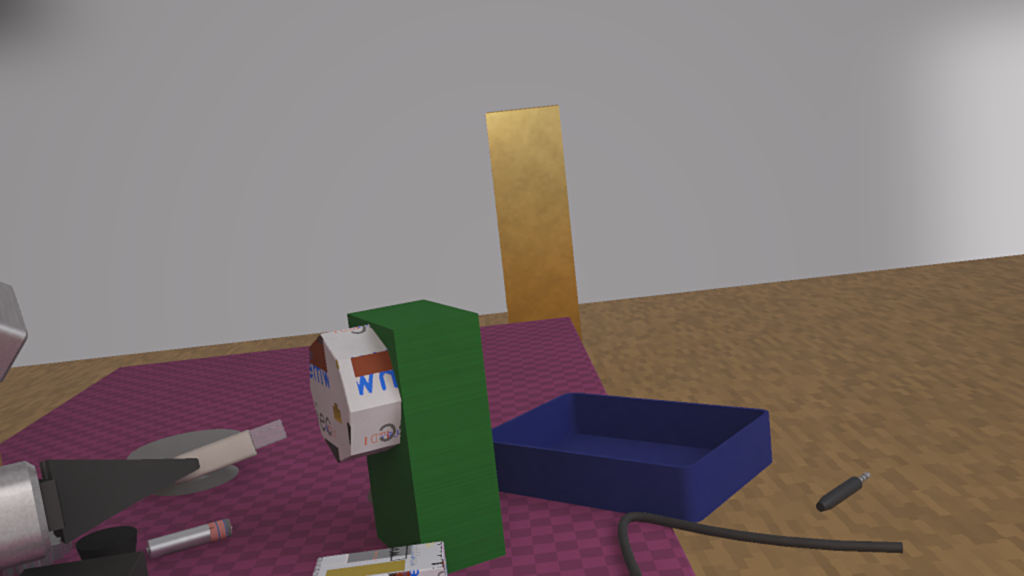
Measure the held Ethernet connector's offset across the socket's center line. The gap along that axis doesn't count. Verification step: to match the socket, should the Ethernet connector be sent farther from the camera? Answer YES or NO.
YES

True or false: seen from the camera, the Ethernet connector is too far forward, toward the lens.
True

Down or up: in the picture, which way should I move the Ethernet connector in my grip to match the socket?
up

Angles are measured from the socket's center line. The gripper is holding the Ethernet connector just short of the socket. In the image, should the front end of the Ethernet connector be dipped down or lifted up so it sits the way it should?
down

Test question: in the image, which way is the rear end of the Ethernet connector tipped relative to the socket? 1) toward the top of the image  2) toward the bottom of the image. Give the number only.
2

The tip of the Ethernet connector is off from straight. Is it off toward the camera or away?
toward
